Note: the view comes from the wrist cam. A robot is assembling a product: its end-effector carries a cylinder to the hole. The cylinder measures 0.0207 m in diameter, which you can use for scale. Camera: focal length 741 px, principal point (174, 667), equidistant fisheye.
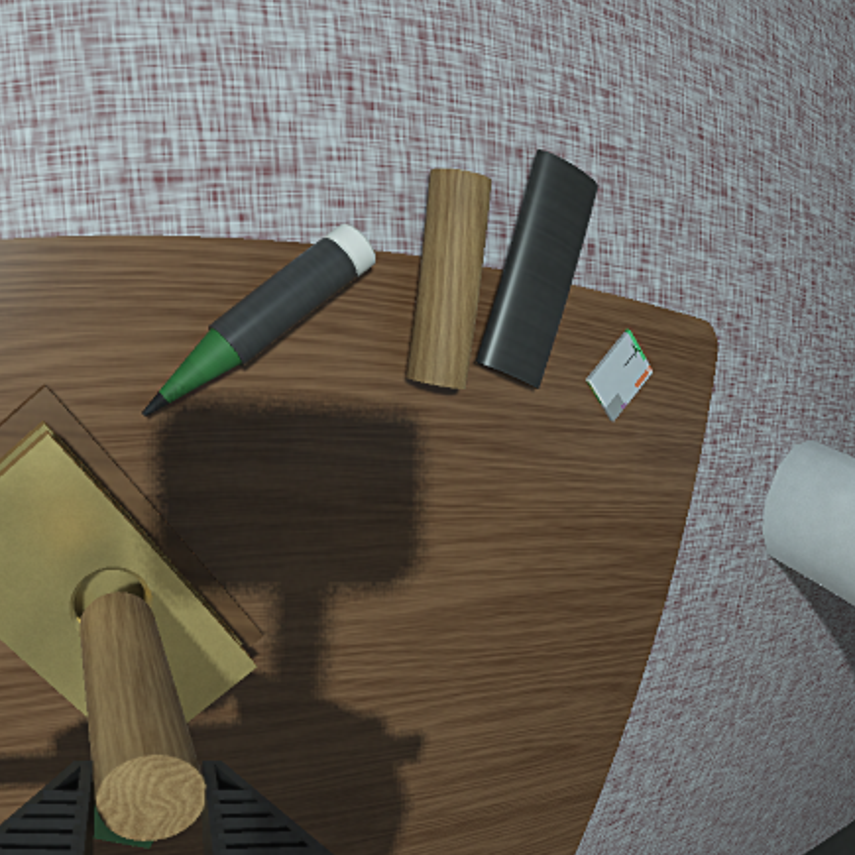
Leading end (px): (117, 627)
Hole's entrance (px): (111, 606)
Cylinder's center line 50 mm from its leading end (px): (137, 731)
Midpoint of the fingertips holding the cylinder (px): (147, 774)
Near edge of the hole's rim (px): (99, 574)
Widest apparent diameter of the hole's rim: 74 px
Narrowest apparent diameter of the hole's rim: 66 px
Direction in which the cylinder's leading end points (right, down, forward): [-0.15, -0.49, 0.86]
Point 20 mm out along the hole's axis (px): (122, 635)
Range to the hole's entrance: 22.1 cm
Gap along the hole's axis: 22 mm
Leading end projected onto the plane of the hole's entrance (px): (106, 595)
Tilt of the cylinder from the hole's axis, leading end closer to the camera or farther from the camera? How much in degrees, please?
Farther, 1°
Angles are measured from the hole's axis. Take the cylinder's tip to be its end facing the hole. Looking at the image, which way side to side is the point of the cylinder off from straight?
Right
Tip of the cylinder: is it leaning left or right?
Right.
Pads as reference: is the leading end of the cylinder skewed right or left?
Left
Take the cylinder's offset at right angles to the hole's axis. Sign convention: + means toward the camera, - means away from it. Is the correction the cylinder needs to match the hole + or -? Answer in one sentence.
The correction is -.
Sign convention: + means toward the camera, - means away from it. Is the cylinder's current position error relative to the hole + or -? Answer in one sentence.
The error is +.
